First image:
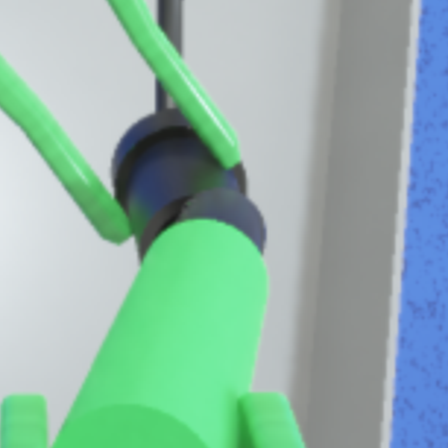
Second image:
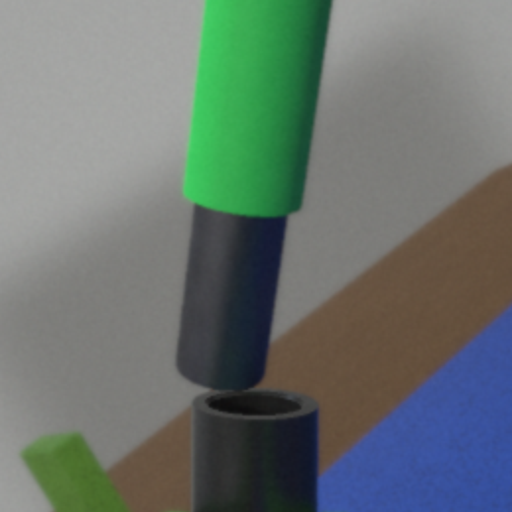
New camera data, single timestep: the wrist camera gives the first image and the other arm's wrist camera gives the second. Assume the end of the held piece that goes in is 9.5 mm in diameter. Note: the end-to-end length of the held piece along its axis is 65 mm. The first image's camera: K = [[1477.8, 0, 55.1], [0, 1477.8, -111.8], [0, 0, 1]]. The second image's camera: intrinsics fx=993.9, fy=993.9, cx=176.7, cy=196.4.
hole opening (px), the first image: (199, 253)
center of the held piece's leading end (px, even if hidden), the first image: (221, 230)
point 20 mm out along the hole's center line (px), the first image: (224, 334)
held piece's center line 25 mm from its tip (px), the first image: (197, 303)
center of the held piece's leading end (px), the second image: (219, 371)
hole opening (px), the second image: (254, 402)
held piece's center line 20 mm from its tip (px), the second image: (244, 186)
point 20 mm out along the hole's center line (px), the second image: (255, 214)
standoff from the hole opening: 3.8 mm
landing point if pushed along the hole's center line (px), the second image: (219, 407)
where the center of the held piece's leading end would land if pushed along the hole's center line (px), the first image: (216, 217)

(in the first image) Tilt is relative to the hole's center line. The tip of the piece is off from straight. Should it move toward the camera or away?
toward

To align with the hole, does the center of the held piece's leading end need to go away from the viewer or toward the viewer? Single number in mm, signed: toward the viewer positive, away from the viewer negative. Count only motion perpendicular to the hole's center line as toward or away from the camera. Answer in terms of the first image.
-3.3

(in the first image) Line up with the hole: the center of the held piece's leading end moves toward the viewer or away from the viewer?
away

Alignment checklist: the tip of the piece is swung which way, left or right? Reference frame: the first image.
right

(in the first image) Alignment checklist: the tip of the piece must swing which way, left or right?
left
